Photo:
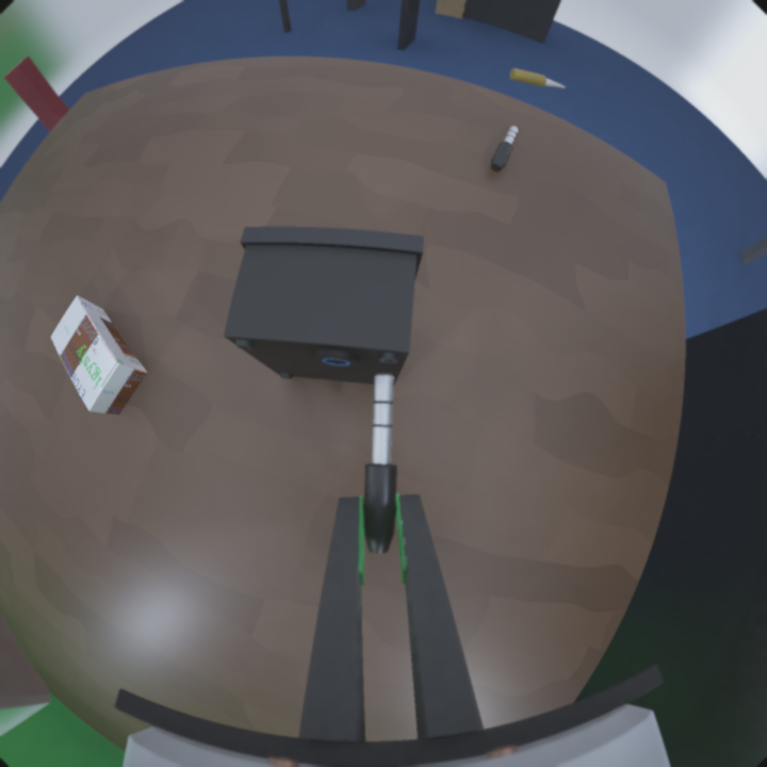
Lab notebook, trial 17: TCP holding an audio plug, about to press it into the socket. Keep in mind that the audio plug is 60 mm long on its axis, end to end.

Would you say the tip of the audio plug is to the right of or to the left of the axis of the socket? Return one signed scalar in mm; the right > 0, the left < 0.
16.0
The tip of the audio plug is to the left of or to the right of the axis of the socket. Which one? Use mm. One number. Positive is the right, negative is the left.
16.0
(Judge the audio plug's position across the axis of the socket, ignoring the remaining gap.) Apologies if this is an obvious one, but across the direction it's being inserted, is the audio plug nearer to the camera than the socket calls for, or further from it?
further
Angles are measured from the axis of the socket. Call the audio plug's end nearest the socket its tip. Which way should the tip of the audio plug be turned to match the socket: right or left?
Right
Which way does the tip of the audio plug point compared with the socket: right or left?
Left
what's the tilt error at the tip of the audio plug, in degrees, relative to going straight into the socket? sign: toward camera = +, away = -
+2°
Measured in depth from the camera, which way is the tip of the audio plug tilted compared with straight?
Toward the camera
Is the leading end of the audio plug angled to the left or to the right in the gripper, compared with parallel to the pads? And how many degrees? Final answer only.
right, 4°
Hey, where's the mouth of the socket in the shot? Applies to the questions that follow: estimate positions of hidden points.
(336, 361)
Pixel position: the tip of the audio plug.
(384, 373)
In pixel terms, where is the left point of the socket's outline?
(325, 360)
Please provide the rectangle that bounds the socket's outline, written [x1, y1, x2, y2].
[325, 359, 347, 364]
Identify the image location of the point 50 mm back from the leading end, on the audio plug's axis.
(379, 523)
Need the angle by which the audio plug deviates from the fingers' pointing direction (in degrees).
56°
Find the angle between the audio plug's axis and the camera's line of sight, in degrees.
82°
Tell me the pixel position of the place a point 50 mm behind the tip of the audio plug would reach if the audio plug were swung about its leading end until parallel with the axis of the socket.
(369, 524)
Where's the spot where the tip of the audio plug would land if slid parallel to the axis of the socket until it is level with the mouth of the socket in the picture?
(384, 368)
